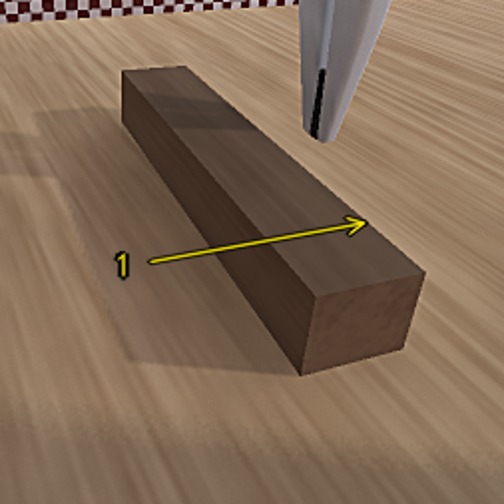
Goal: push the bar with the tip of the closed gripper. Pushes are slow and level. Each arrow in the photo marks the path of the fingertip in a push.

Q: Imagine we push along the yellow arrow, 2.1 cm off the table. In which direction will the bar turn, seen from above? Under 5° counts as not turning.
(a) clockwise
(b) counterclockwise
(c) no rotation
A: b

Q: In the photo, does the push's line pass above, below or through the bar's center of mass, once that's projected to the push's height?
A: Below it
